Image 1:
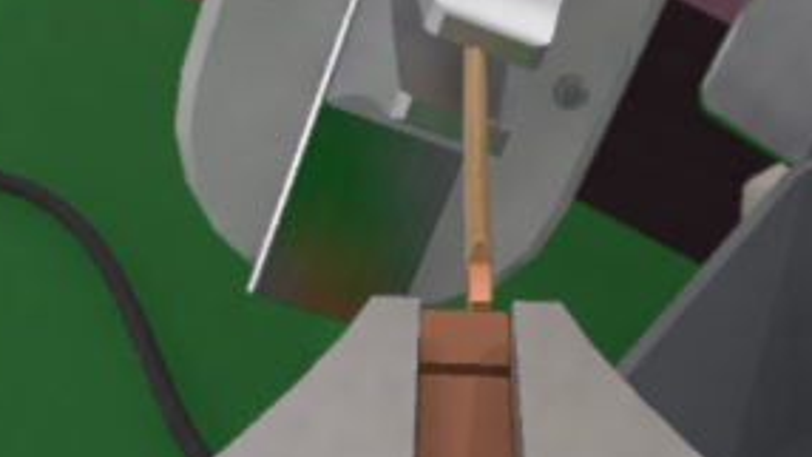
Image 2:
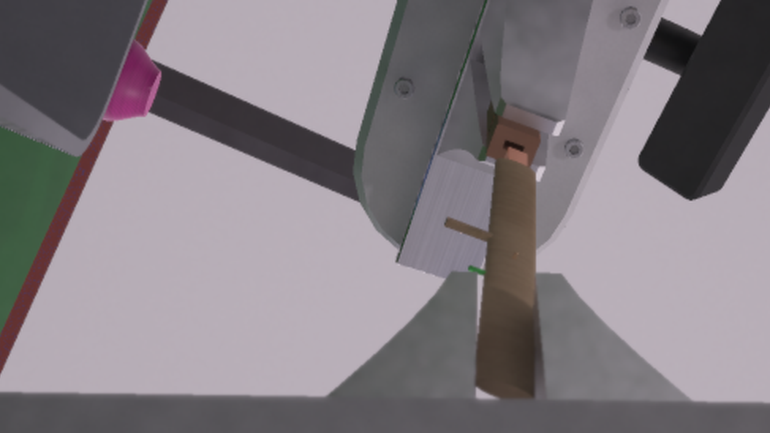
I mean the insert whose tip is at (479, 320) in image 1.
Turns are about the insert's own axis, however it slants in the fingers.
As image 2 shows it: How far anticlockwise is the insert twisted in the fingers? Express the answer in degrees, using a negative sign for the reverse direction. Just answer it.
-20.2
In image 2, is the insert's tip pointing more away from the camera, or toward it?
Away
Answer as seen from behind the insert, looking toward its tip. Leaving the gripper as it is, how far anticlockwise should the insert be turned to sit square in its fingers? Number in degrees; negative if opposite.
20.2
